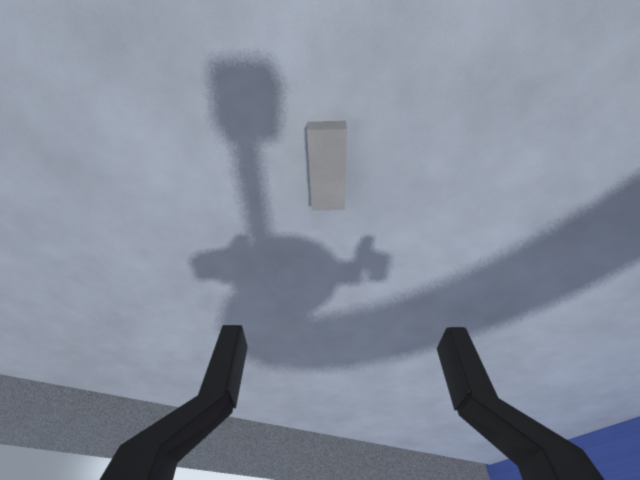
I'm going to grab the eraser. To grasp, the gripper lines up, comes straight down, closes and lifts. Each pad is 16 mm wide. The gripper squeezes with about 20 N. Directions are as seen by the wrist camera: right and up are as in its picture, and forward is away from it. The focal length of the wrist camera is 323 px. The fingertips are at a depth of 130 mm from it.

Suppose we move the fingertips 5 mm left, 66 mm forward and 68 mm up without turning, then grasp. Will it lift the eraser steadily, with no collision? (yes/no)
no

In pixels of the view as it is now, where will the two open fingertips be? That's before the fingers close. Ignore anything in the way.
(262, 191) and (391, 192)

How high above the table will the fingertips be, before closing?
15 mm
